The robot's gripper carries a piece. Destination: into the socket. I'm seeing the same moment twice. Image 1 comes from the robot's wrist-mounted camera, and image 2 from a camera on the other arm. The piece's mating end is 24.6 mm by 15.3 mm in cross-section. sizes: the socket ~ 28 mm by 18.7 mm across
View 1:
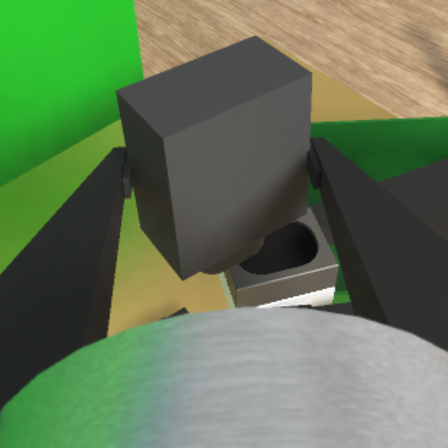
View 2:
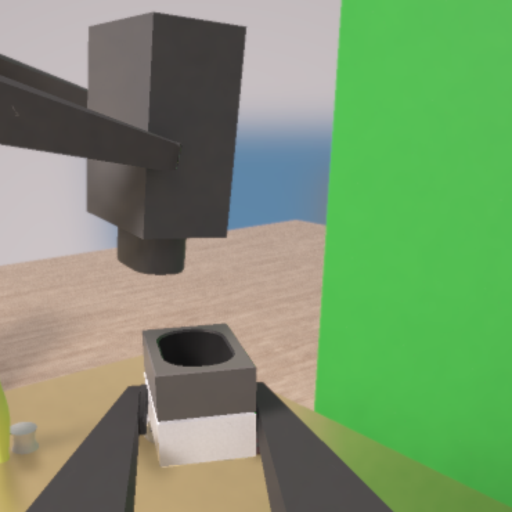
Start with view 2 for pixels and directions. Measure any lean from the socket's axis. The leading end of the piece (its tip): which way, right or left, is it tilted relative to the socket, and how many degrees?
Left, 6°
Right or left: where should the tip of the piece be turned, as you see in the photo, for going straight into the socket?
right
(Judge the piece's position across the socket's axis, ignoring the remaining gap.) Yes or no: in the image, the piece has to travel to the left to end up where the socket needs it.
No
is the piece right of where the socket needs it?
no
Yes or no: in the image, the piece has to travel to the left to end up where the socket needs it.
No
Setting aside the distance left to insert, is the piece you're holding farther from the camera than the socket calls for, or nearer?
Farther
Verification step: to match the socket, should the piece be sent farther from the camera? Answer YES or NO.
NO
